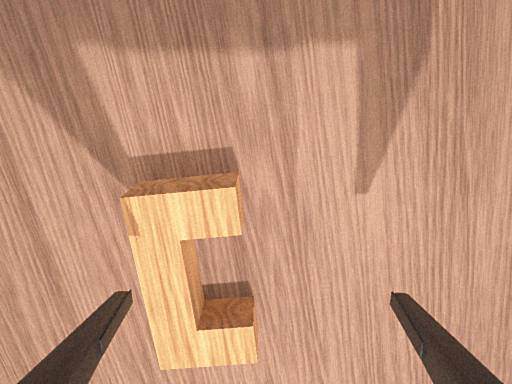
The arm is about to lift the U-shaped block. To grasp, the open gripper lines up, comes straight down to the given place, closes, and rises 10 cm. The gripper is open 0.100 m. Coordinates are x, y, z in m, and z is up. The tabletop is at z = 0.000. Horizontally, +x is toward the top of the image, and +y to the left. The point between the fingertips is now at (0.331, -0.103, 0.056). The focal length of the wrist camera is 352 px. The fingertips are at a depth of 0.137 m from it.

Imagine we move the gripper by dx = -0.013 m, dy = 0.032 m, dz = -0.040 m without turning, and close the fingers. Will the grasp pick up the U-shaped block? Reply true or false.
true

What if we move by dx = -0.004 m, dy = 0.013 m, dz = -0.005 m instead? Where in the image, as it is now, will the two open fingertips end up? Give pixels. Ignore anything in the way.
(104, 295) and (351, 297)

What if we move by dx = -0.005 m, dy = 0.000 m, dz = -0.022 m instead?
(150, 277) and (372, 279)
